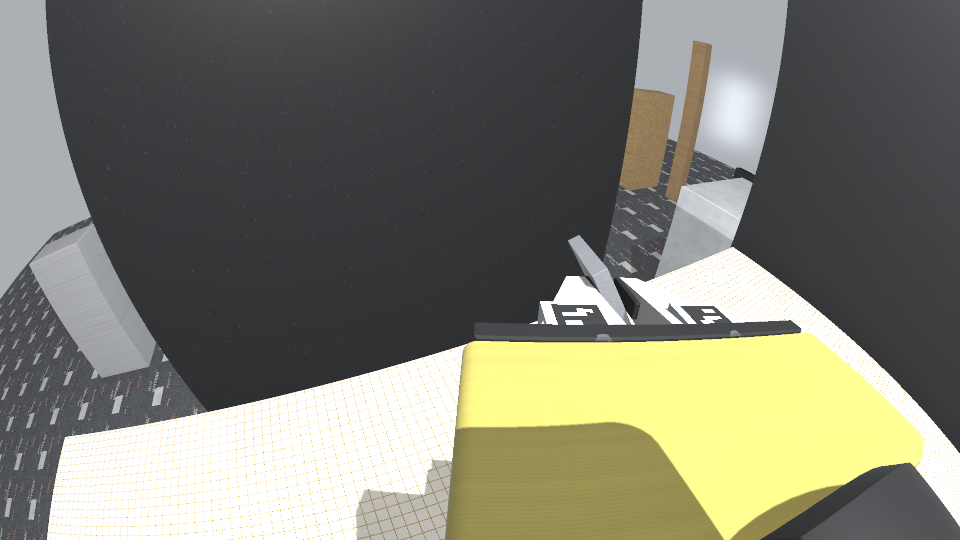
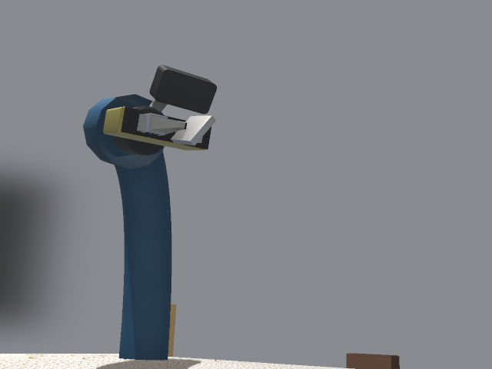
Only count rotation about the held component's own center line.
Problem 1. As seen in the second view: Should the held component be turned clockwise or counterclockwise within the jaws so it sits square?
Counterclockwise
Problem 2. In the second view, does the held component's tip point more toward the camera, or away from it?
Toward
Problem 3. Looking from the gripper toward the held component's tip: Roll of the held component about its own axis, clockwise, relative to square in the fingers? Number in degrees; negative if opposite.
-31
